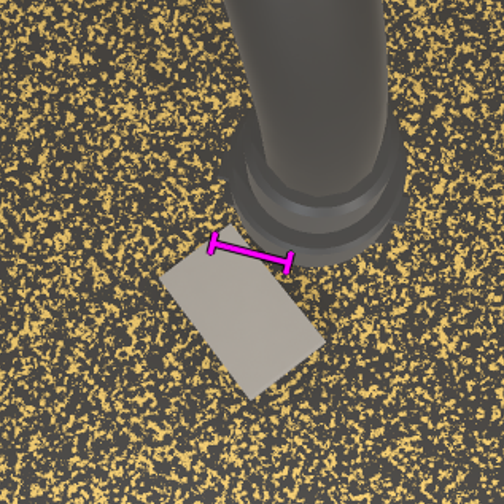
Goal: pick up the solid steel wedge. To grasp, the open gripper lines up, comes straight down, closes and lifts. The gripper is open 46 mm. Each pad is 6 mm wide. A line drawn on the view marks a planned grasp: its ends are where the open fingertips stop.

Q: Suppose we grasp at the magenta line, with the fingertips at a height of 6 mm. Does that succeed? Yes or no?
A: No
